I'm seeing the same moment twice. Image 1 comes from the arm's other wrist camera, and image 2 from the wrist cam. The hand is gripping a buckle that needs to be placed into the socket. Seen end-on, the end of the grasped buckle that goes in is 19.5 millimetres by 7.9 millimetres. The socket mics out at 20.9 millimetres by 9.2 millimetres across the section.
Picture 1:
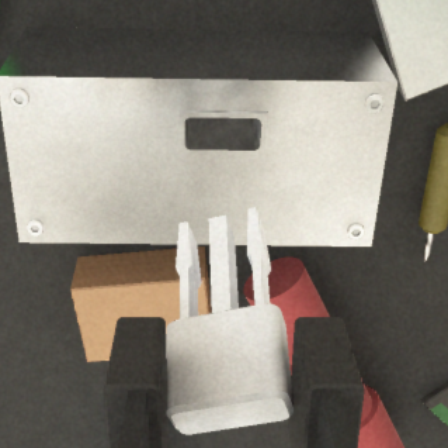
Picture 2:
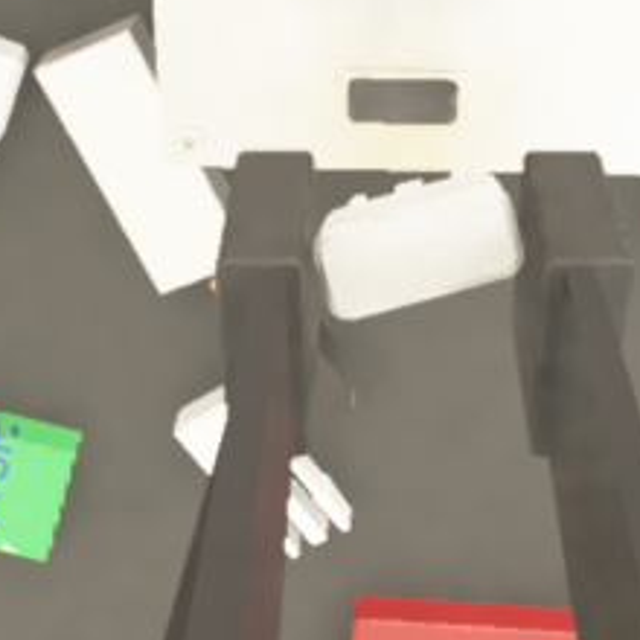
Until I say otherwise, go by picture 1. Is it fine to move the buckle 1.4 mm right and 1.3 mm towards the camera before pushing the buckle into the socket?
Not yet. Tilt the buckle's back end 19 deg towards the camera, pivoting on its tip. Twist it 17 deg clockwise, as seen from its back end. Then make that move, and guide it straight in.
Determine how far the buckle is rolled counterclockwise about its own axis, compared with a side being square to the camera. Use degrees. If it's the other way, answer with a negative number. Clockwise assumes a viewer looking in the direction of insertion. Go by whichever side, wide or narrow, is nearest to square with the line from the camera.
+13
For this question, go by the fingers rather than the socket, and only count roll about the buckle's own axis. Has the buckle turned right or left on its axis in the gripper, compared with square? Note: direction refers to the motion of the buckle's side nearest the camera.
left
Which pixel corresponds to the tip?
(221, 226)
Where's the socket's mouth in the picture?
(222, 134)
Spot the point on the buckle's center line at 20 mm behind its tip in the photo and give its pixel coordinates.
(225, 298)
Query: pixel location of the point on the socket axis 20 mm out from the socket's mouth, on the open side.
(224, 165)
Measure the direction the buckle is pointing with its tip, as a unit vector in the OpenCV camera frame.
[-0.02, -0.82, 0.57]
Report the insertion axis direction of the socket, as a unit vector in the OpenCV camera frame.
[-0.01, -0.59, 0.81]
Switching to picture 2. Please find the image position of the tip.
(415, 207)
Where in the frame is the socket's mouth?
(402, 101)
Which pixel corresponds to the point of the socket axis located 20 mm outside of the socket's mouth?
(403, 142)
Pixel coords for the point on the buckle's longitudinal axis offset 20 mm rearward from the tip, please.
(416, 223)
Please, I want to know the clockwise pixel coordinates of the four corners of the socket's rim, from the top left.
(346, 77), (459, 79), (457, 125), (346, 123)
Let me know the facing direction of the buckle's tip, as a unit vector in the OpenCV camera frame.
[0.02, -0.09, 1.00]
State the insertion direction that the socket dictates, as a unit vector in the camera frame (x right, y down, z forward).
[0.01, -0.40, 0.92]
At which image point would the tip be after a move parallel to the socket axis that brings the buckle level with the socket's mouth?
(409, 94)
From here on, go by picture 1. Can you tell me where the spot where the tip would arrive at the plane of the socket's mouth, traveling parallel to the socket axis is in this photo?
(217, 139)
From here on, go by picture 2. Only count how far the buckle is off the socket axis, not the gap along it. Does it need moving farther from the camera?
Yes.
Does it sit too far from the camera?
No.
